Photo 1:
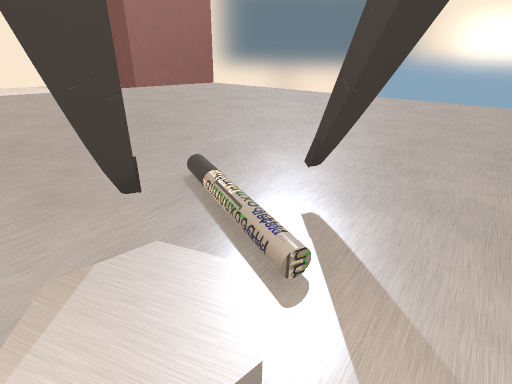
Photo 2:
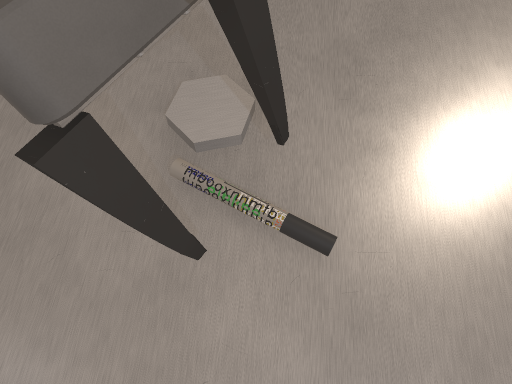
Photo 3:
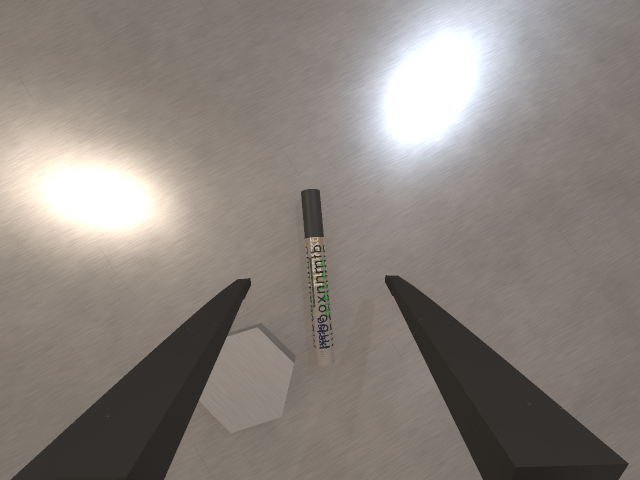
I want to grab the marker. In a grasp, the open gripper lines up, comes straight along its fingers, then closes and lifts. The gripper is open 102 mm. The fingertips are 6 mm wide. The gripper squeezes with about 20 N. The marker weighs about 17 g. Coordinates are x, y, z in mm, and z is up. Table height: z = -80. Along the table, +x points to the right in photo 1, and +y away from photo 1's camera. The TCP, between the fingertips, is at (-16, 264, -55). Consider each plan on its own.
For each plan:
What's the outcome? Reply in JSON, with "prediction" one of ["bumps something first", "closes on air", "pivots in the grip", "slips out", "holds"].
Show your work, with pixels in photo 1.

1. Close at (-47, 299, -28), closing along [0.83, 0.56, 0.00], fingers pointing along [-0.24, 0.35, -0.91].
Open fingertips: (104, 122) and (254, 109)
Their height above the table: 52 mm
Way in: clear.
Between the pads: nothing. They close 38 mm short of it.
Answer: {"prediction": "closes on air"}

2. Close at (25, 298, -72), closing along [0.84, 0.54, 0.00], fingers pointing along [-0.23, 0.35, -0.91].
Open fingertips: (232, 196) and (342, 168)
Their height above the table: 8 mm
Way in: a finger hits the marker at (233, 189).
Answer: {"prediction": "bumps something first"}

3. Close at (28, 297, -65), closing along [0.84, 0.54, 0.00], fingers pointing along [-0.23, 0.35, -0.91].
Open fingertips: (236, 187) and (347, 160)
Their height above the table: 15 mm
Way in: a finger hits the marker at (232, 189).
Answer: {"prediction": "bumps something first"}

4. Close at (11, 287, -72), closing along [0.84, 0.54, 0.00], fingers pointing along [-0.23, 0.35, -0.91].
Open fingertips: (206, 203) and (327, 172)
Their height above the table: 8 mm
Way in: clear.
The fingers overlap it by 10 mm from their tips.
Width at the pads: 15 mm
Once gripped, the pads press on it head-on.
Weight: about 17 g
Center of mass: (230, 197)
The pads can hold that.
Answer: {"prediction": "holds"}

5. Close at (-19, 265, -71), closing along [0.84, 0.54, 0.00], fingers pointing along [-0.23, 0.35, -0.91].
Open fingertips: (144, 219) and (293, 180)
Their height above the table: 9 mm
Way in: clear.
The fingers overlap it by 9 mm from their tips.
Width at the pads: 15 mm
Once gripped, the pads press on it about 10° from head-on.
Weight: about 17 g
Center of mass: (230, 197)
The pads can hold that.
Answer: {"prediction": "holds"}

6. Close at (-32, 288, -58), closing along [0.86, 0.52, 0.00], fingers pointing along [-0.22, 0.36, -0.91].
Open fingertips: (132, 179) and (275, 154)
Their height above the table: 22 mm
Way in: clear.
Between the pads: nothing. They close 5 mm short of it.
Answer: {"prediction": "closes on air"}

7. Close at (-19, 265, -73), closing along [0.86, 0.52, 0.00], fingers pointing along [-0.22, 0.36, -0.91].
Open fingertips: (143, 222) and (294, 185)
Their height above the table: 7 mm
Way in: clear.
The fingers overlap it by 12 mm from their tips.
Width at the pads: 15 mm
Once gripped, the pads press on it head-on.
Weight: about 17 g
Center of mass: (230, 197)
The pads can hold that.
Answer: {"prediction": "holds"}

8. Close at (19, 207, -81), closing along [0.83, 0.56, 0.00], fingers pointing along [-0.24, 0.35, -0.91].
Open fingertips: (196, 333) and (373, 242)
Their height above the table: -1 mm
Way in: a finger hits the hexagonal steel block at (202, 324).
Answer: {"prediction": "bumps something first"}
